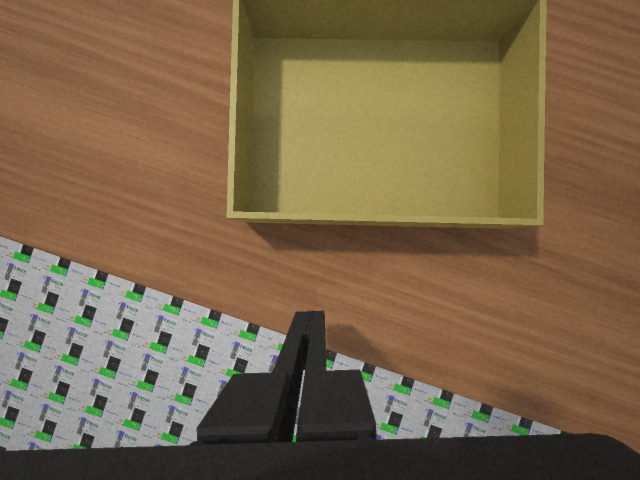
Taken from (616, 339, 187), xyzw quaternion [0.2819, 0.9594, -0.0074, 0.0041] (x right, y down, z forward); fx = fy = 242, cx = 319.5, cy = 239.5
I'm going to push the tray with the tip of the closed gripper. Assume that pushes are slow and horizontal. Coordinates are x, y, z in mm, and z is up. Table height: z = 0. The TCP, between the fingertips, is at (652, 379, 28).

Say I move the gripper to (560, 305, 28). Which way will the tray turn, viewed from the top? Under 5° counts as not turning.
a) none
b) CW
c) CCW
a
